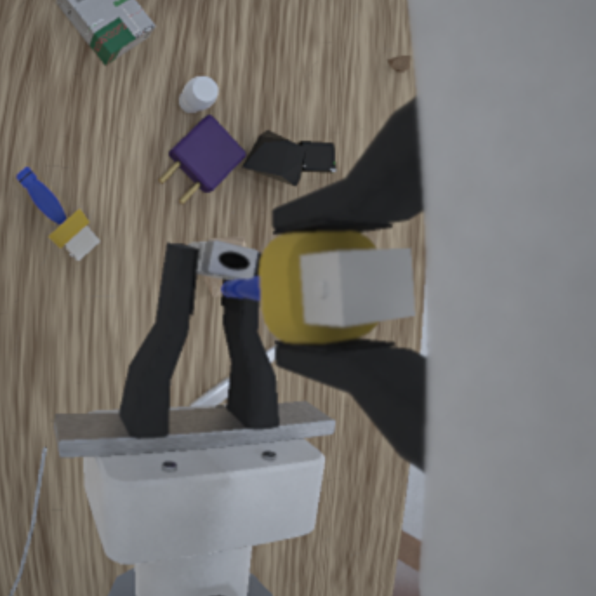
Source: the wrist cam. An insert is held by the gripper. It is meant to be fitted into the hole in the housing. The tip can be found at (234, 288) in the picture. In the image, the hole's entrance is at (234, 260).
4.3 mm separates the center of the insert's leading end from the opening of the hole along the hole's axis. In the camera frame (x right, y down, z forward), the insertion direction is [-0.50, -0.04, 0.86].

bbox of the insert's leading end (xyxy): [221, 280, 247, 295]
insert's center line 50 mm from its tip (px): (336, 286)
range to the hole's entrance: 15.6 cm
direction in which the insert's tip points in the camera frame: [-0.50, 0.01, 0.86]
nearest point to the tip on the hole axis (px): (240, 260)
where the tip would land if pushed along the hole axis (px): (228, 287)
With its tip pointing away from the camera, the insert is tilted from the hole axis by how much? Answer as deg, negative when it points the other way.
0
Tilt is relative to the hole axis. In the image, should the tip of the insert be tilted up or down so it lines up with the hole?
up
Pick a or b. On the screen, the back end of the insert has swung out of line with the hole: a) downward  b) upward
b
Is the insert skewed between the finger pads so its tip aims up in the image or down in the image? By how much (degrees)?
0°
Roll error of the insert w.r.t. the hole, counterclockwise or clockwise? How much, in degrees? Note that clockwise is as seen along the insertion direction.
counterclockwise, 15°
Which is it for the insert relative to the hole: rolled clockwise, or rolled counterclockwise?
counterclockwise
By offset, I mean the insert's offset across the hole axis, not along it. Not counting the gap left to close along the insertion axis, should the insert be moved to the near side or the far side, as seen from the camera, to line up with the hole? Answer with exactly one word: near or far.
far
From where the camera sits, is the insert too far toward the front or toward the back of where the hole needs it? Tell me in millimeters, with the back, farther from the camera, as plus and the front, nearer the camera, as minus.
-1 mm
